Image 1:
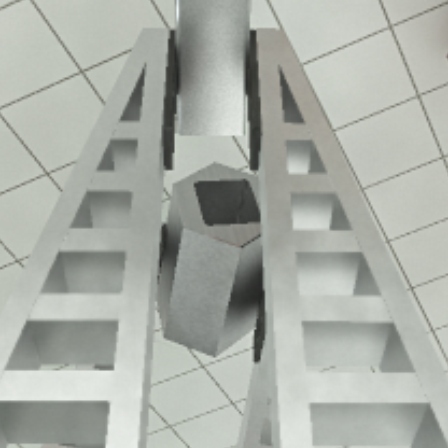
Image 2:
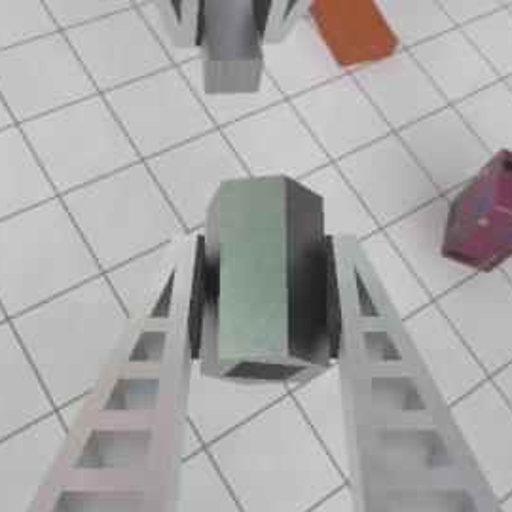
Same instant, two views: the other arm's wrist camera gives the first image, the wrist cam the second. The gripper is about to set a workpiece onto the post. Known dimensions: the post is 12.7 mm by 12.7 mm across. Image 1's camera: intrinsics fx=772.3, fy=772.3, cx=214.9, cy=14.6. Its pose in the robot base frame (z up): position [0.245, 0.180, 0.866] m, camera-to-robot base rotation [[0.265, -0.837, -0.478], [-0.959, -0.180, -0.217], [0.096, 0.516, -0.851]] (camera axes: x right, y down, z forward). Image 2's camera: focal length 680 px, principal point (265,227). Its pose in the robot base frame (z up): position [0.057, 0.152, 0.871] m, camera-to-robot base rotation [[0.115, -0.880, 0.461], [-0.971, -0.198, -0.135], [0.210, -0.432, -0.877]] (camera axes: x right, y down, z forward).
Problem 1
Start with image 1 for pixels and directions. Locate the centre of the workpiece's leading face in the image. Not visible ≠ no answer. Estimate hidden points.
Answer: (227,201)

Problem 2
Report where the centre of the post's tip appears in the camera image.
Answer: (212,113)

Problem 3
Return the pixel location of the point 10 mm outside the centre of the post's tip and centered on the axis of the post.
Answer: (211,151)

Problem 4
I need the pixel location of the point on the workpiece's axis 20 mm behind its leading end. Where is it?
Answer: (214,263)

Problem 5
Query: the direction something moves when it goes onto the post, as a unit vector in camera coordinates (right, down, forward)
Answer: [0.01, -0.84, -0.55]

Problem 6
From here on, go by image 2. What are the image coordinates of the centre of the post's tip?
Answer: (233,77)

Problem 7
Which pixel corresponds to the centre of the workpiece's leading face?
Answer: (264,201)

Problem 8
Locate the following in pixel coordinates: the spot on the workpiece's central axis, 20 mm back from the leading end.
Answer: (264,288)

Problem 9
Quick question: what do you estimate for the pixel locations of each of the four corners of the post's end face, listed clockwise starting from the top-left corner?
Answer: (206,61), (264,58), (258,92), (204,94)

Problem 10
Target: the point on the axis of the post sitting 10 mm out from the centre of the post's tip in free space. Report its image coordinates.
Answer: (239,115)

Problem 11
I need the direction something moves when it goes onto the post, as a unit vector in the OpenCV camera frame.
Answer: [-0.14, -0.92, 0.38]

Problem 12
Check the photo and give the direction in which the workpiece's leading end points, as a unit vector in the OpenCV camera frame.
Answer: [0.00, -0.91, 0.42]

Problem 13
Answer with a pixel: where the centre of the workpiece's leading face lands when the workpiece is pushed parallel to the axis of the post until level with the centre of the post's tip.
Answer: (247,88)

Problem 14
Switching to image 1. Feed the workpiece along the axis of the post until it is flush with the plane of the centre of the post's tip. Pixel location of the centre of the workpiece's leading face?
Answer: (230,98)

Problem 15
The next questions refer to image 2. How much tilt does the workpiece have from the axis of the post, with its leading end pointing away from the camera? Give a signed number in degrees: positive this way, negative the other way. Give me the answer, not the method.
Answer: 3

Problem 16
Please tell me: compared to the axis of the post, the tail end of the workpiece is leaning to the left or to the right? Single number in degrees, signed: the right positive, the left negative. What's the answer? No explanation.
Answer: -8

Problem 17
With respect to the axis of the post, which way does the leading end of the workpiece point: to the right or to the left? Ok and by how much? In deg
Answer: 8 degrees right

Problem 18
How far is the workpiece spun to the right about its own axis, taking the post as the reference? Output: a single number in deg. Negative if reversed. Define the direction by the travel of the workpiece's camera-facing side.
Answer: 12

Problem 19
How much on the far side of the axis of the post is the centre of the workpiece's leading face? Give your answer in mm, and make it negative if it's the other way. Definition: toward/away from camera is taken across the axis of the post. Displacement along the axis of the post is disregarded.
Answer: 5.3

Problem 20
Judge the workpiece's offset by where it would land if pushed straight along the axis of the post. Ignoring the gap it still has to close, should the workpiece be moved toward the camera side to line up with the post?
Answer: Yes
